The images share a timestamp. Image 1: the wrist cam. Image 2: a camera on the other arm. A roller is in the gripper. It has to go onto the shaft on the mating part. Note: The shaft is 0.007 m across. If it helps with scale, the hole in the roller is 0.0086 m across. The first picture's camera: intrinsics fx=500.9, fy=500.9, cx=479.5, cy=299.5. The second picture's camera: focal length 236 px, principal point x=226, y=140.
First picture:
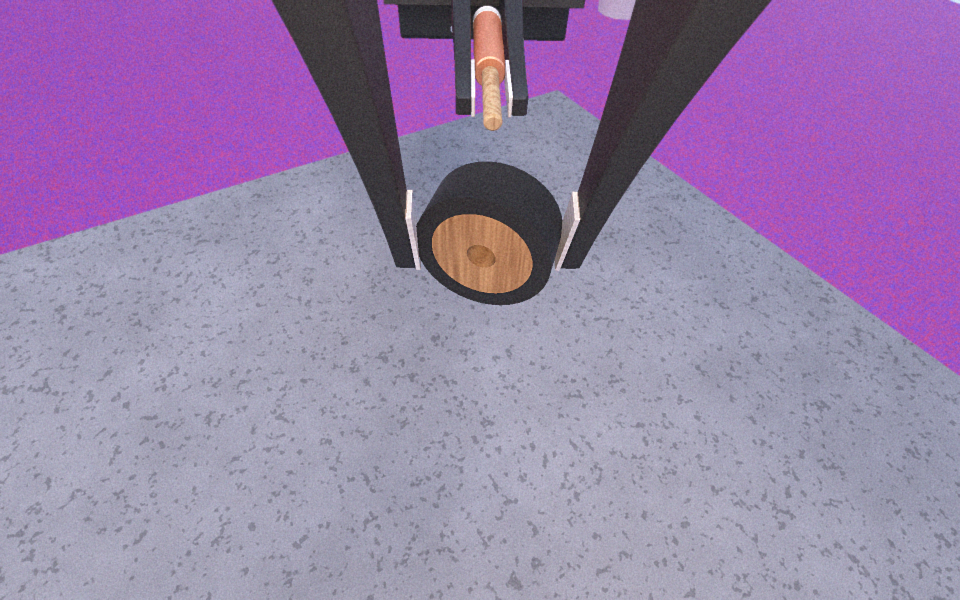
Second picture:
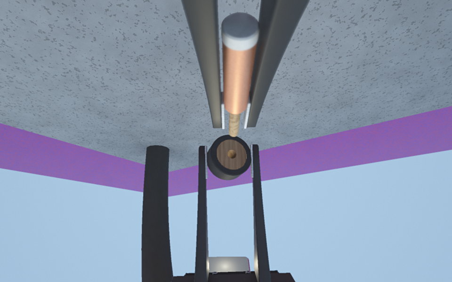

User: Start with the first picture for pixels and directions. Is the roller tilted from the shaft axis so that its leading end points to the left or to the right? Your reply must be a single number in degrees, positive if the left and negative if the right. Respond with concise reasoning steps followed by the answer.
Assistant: Leading end at x=497, y=218
10 mm back along its center line: x=488, y=239
If it were straight, that would be at x=498, y=240
The difference has a component of 10.3 px to the left
At about 3.42 px/mm, that's 10.3 / 3.42 = 3.0 mm
Its tail end leans asin(3.0 / 10) = 17° that way, so its leading end points to the right
=> -17
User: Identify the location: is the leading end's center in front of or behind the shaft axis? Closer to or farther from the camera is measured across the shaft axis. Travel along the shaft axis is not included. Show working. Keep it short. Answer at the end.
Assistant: The first picture: leading end at x=497, y=218, shaft at x=492, y=123
The second picture: leading end at x=231, y=154, shaft at x=233, y=132
Let g be the gap along the axis, d the offset away from the first picture's camera, and s the offset to the right in the first picture
s ≈ -0.2 mm
In the first picture it looks 27.2 mm out along the axis: 0.51 g + 0.86 d = 27.2
In the second picture it looks 19.7 mm out along the axis: 0.42 g - 0.91 d = 19.7
Solving: g = 50.5 mm, d = 1.7 mm
=> behind
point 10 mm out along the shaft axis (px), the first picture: x=493, y=139
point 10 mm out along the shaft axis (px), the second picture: x=233, y=138
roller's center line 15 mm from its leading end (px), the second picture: x=227, y=159
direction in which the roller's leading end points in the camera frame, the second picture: [0.30, -0.39, -0.87]
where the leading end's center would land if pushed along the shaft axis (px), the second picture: x=233, y=130
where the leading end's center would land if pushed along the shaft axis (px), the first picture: x=492, y=127
